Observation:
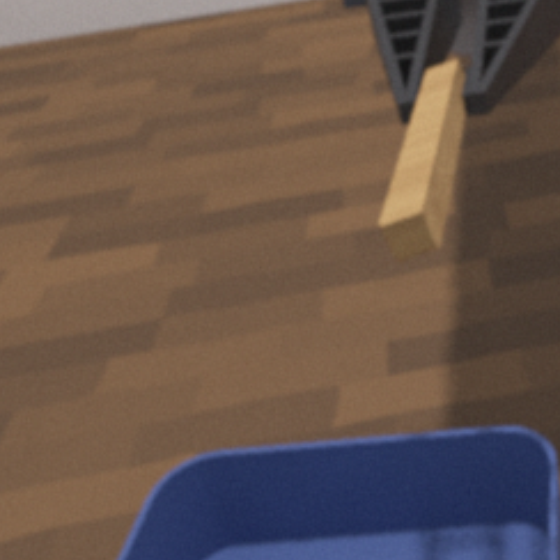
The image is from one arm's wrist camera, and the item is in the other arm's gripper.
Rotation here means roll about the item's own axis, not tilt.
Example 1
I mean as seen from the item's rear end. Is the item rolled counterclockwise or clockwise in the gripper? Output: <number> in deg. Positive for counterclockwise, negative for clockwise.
-13
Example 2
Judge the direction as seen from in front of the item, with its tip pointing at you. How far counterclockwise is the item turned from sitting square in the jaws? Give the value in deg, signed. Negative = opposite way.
13
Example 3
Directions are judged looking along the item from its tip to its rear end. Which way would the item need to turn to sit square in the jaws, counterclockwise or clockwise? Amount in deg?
Clockwise, 13 degrees
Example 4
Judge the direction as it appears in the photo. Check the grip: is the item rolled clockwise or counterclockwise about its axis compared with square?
Counterclockwise
